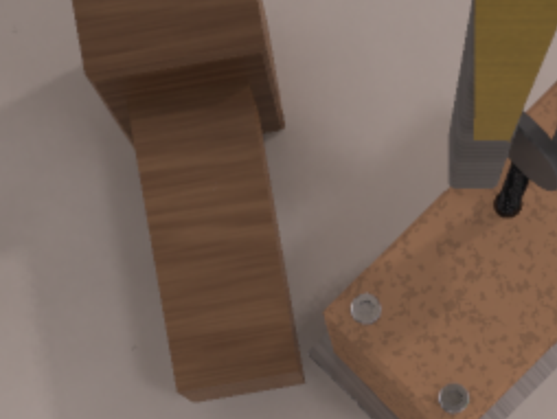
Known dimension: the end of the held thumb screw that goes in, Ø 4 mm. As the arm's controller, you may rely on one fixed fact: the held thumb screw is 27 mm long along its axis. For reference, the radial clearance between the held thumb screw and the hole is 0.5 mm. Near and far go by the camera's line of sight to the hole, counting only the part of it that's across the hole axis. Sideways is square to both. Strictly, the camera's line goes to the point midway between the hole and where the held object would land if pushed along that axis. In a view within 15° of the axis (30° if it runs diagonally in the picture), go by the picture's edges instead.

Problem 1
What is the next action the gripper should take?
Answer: It's lined up and straight, so guide it straight in.
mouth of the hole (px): (507, 203)
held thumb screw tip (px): (507, 203)
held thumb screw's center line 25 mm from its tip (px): (532, 140)
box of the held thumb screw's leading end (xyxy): [496, 192, 519, 214]
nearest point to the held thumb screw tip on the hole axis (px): (507, 203)
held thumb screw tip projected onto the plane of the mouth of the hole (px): (507, 203)
